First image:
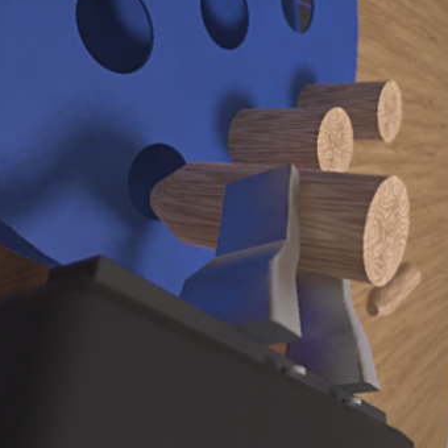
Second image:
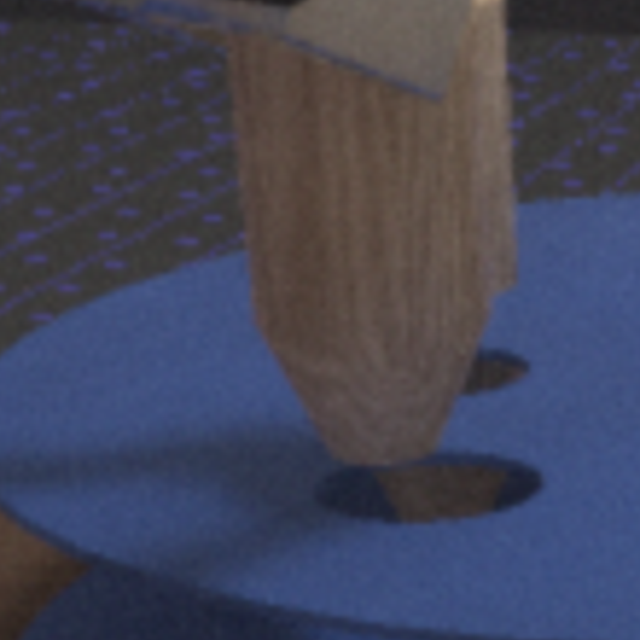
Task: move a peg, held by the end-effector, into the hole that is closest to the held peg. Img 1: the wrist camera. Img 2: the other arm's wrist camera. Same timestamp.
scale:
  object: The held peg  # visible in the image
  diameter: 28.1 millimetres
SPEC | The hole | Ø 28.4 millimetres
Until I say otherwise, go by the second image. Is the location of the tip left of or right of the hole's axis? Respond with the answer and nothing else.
Left
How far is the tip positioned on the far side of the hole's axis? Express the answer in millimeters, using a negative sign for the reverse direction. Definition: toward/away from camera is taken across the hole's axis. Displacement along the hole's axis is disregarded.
-4
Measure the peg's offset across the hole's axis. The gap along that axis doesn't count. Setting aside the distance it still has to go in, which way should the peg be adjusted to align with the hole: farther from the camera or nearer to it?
Farther
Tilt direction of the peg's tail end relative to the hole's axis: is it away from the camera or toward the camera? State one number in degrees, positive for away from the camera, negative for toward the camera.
0
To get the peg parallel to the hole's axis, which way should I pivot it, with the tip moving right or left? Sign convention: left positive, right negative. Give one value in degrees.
0
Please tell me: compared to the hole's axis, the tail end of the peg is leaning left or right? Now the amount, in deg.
0°
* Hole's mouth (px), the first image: [160, 182]
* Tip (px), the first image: [164, 198]
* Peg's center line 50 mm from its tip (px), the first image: [277, 215]
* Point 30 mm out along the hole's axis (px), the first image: [221, 189]
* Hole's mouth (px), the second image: [429, 485]
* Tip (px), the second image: [384, 448]
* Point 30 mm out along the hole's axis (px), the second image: [412, 246]
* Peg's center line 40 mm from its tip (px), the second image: [358, 117]
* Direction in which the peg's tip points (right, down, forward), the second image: [0.00, 0.92, 0.38]
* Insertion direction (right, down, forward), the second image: [0.00, 0.92, 0.38]
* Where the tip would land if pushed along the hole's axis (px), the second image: [388, 497]
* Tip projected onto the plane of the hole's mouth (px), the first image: [153, 196]
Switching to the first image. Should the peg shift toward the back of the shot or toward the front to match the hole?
Toward the back
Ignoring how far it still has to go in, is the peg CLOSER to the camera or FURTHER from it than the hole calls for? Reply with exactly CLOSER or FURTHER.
CLOSER
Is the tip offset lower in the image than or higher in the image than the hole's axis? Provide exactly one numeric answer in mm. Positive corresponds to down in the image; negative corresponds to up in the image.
6
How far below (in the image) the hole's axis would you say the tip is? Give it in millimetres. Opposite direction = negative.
6
